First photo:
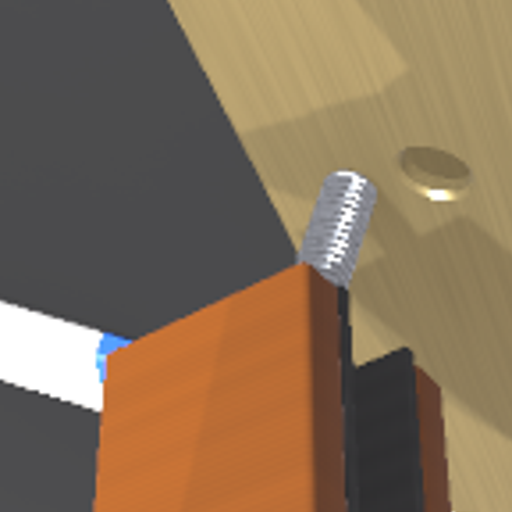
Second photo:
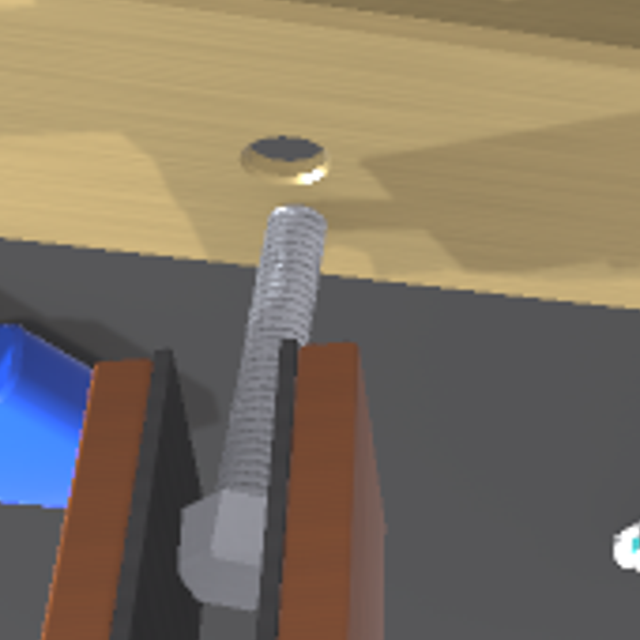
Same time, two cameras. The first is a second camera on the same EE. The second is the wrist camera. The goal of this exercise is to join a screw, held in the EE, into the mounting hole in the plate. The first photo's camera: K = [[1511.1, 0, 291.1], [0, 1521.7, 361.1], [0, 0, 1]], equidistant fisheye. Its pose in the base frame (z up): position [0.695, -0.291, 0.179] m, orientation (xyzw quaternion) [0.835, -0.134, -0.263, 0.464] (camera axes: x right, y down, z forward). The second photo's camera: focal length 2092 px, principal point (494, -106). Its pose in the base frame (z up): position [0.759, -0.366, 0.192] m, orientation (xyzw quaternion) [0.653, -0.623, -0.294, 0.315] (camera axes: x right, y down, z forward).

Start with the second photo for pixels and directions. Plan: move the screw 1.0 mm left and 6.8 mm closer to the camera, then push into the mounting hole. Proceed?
Not yet. Swing the screw's back end 6 degrees right and 6 degrees farther from the camera, pivoting on its leading end. Then make that move, and slide it straight in.
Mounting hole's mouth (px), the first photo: (433, 173)
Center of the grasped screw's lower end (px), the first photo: (350, 188)
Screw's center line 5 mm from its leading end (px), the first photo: (332, 242)
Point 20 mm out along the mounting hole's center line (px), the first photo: (344, 434)
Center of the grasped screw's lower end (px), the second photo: (298, 221)
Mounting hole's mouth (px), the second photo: (285, 161)
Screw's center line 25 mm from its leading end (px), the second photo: (234, 576)
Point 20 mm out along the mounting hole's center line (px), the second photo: (266, 461)
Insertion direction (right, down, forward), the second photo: [-0.01, -0.78, 0.63]
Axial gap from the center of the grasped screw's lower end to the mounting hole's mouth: 0.4 mm
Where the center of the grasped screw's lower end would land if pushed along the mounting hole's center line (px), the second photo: (298, 216)
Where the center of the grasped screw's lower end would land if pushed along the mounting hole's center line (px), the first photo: (352, 184)
